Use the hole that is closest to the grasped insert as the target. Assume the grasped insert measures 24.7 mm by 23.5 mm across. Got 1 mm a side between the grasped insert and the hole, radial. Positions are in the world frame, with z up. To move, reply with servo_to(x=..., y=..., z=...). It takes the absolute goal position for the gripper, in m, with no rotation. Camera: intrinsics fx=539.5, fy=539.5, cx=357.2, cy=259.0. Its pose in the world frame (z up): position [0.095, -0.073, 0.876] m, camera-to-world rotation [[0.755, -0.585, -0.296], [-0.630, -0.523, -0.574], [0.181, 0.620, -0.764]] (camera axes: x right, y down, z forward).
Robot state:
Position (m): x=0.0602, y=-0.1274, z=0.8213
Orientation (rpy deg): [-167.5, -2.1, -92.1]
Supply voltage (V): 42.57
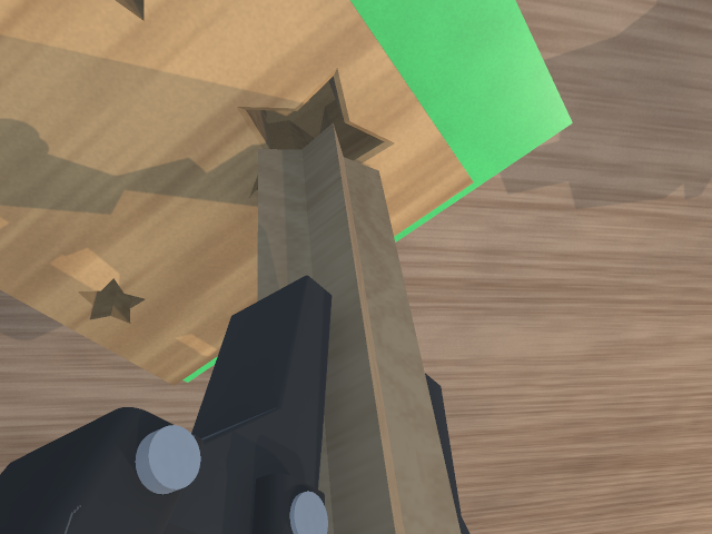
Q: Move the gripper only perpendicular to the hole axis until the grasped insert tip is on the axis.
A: servo_to(x=0.0632, y=-0.1236, z=0.8213)
